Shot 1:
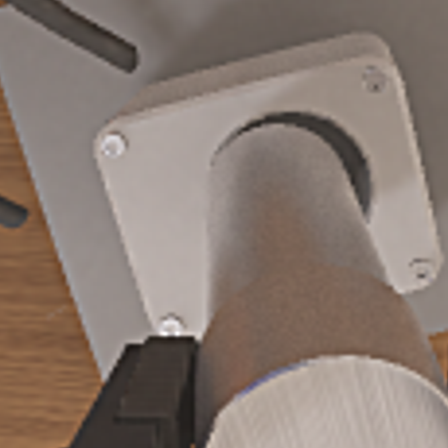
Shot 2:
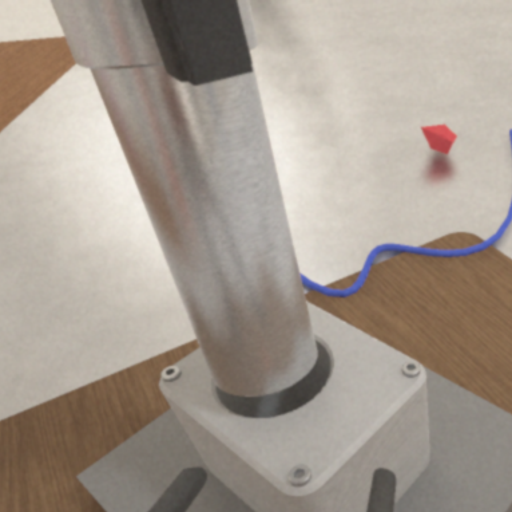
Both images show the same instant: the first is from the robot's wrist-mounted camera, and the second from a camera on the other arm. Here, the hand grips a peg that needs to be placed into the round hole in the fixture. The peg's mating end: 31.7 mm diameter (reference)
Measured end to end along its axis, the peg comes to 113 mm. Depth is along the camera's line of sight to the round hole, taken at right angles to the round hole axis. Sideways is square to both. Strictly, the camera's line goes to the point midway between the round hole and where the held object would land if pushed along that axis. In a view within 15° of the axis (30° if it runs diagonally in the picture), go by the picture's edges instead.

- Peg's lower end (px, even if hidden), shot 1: (276, 189)
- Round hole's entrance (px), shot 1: (291, 191)
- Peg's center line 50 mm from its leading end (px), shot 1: (294, 279)
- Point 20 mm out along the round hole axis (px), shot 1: (288, 216)
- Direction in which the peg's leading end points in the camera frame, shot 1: [-0.10, -0.49, 0.87]
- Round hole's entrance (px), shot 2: (273, 369)
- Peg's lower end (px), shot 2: (267, 365)
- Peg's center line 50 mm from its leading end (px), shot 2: (219, 210)
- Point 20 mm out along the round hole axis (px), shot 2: (256, 323)
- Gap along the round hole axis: 6 mm
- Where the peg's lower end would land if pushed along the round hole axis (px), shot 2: (271, 378)
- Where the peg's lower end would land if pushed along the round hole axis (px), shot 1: (277, 182)
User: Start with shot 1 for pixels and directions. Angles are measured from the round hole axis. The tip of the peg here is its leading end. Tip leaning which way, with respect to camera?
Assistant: Toward the camera.
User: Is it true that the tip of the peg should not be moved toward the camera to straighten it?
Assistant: Yes
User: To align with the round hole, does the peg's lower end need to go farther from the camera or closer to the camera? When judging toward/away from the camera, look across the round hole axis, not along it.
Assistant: Farther
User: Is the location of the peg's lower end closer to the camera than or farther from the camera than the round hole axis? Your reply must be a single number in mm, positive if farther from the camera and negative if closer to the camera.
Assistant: -2
